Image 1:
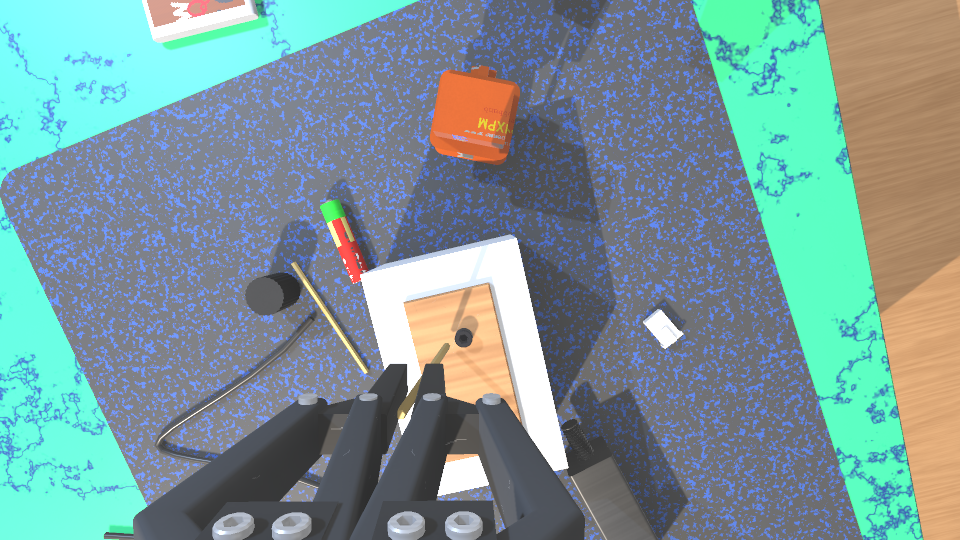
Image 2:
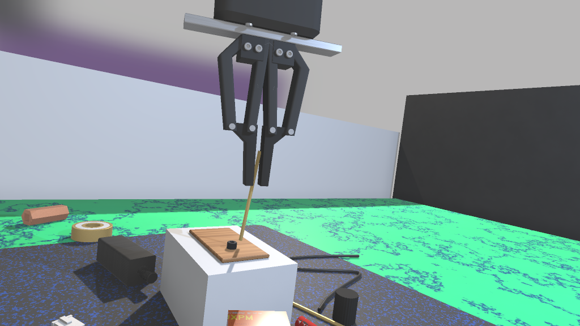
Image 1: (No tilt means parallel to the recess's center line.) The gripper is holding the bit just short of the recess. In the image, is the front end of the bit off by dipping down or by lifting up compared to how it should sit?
up
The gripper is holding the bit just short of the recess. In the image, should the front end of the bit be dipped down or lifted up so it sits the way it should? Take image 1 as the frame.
down
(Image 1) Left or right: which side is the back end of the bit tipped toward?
Left
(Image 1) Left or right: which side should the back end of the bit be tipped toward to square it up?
Right
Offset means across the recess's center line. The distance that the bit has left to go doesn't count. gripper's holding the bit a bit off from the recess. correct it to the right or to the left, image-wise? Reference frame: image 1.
to the right
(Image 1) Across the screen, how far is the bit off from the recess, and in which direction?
7.0 mm to the left
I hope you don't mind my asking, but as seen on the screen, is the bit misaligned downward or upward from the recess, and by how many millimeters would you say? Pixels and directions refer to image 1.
Downward, 2.9 mm
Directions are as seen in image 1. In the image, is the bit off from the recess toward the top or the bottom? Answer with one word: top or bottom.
bottom
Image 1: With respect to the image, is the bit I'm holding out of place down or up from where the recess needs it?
down
